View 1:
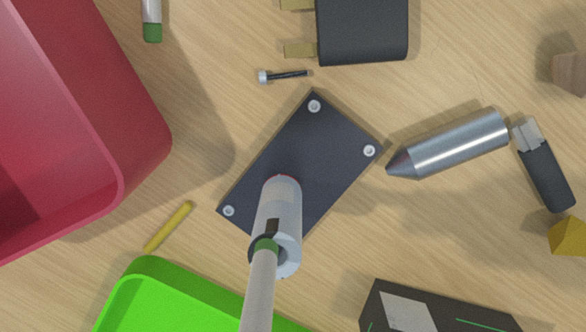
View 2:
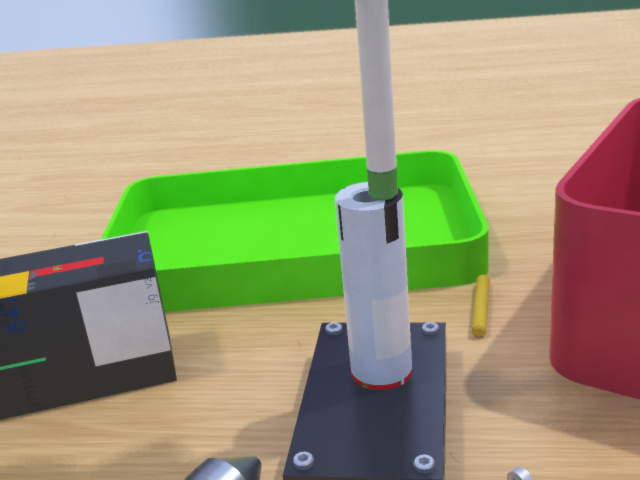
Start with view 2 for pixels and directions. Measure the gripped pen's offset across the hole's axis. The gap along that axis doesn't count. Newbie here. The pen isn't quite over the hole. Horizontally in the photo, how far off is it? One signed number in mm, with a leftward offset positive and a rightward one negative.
-4.5 mm

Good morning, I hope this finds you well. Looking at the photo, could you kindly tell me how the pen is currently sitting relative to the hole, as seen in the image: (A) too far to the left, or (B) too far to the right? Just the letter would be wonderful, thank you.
B

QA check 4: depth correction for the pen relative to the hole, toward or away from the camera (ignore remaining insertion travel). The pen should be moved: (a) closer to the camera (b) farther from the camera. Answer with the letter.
b
